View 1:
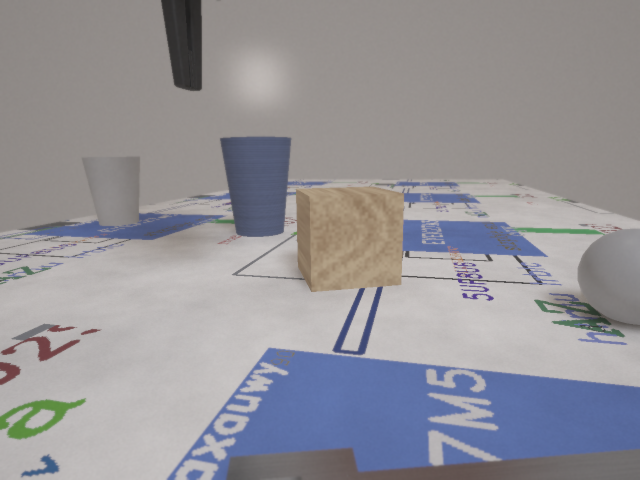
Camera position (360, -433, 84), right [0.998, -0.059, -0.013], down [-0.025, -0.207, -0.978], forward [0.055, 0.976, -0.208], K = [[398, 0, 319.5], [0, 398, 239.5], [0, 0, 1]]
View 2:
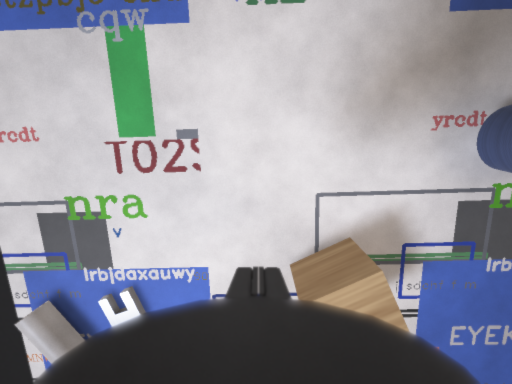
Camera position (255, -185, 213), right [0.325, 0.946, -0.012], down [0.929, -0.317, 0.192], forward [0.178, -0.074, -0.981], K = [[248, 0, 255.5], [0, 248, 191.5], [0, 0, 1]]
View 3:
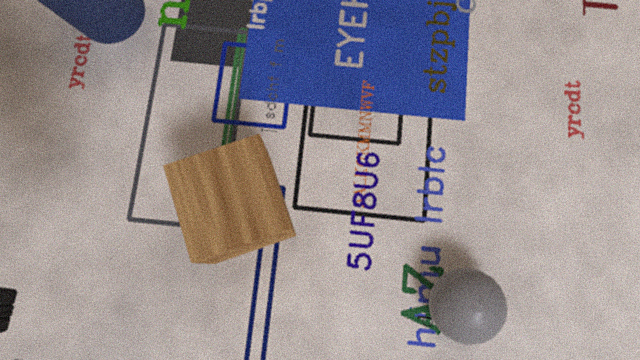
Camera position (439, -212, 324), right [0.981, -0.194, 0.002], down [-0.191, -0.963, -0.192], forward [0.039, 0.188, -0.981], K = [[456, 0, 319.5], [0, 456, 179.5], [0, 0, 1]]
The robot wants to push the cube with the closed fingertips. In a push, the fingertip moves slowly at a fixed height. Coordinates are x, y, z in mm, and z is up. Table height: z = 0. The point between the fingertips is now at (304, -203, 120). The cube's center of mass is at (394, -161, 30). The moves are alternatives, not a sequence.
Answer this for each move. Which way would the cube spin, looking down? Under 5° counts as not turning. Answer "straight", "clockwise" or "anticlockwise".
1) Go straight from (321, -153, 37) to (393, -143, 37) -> clockwise
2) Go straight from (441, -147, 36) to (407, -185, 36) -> clockwise
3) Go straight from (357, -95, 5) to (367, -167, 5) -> anticlockwise
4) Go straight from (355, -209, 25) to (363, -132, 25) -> clockwise
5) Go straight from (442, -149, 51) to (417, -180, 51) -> clockwise
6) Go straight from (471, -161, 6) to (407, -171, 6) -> clockwise
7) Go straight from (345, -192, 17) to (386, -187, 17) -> anticlockwise
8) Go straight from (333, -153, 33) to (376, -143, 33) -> clockwise
